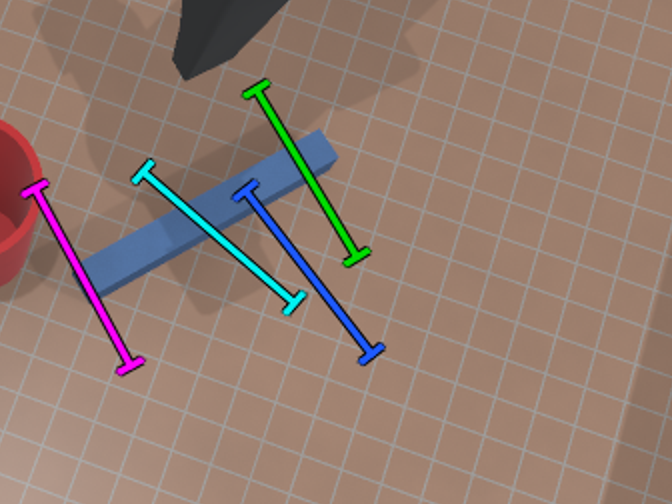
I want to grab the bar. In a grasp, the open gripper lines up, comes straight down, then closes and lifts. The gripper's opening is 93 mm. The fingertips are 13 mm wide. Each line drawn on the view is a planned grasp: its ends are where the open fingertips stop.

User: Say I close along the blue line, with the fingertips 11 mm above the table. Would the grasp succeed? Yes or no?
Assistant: No
